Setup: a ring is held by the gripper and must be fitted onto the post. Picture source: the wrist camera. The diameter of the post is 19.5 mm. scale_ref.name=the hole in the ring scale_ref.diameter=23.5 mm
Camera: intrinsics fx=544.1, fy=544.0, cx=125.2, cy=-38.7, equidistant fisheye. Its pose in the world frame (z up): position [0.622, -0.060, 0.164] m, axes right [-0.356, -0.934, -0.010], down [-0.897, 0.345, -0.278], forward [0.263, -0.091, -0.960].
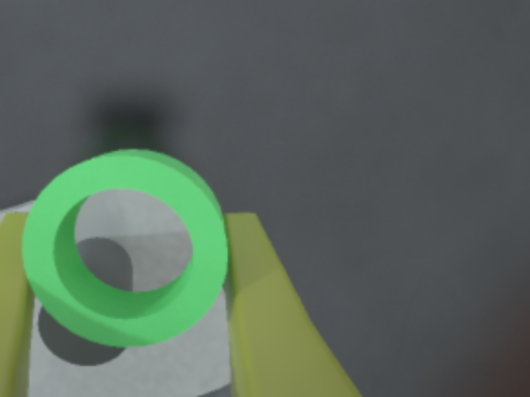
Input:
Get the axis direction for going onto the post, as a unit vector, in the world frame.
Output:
[0.00, 0.00, -1.00]

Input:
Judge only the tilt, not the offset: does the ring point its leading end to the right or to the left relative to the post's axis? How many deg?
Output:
8° right

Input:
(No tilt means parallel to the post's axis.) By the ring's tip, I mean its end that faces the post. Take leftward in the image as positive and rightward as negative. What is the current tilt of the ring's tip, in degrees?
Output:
-8°

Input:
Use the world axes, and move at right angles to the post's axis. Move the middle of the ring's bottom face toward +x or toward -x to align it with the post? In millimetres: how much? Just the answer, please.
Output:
16.0 mm -x

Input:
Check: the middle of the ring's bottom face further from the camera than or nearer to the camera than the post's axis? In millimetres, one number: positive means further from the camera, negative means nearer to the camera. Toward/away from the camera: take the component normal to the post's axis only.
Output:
-22.0

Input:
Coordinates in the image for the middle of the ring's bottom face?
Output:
(134, 236)

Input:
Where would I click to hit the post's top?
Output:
(85, 326)

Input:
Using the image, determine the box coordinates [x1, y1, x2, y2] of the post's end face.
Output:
[37, 283, 133, 366]

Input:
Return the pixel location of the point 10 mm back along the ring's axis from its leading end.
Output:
(126, 248)

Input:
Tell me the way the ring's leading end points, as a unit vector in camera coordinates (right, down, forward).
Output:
[0.15, 0.27, 0.95]

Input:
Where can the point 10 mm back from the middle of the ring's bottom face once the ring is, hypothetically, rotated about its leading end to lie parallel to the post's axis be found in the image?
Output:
(134, 248)

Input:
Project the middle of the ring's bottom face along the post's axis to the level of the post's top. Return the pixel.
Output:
(134, 232)
